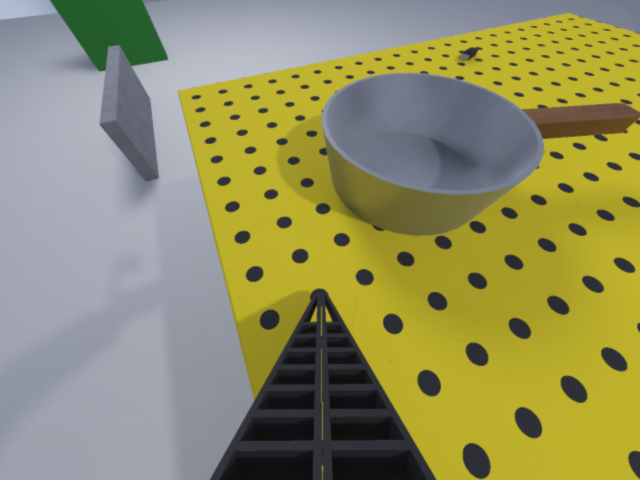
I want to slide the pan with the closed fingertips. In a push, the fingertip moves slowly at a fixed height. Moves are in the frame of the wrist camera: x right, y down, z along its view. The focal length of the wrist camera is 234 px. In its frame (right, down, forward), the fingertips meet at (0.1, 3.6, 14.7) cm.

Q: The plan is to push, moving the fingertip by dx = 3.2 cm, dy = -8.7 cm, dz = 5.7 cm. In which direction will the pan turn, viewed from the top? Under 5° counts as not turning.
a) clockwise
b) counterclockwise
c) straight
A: a

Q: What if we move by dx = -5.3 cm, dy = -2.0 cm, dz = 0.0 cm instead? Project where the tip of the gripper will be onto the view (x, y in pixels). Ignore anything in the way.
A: (236, 266)

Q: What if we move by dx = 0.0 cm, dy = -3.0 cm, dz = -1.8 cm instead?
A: (321, 252)

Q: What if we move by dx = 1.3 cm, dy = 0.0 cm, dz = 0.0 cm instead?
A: (342, 298)

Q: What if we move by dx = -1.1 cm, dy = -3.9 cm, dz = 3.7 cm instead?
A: (306, 237)

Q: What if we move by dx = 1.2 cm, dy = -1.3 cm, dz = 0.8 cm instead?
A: (339, 274)

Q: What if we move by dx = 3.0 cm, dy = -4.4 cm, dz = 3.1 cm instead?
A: (360, 230)
